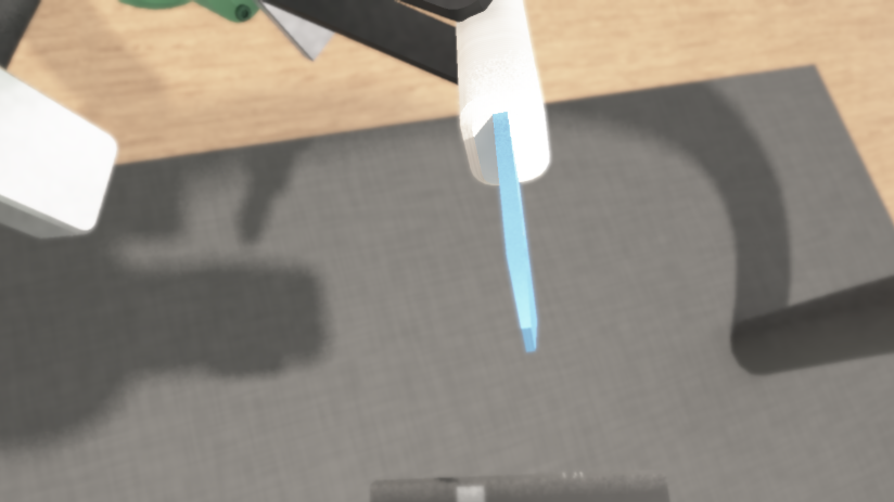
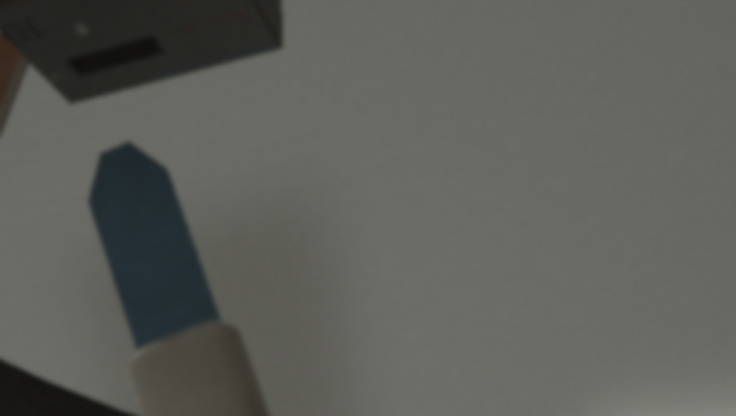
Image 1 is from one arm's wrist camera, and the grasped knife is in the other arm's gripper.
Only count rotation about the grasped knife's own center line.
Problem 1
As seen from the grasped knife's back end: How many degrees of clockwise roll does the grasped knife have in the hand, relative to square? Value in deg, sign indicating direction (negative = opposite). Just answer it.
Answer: -11

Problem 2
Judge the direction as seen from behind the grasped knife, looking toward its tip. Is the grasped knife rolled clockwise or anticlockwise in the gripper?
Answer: anticlockwise

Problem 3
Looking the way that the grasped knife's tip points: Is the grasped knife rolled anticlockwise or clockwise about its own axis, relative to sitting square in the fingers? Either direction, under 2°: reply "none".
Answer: anticlockwise
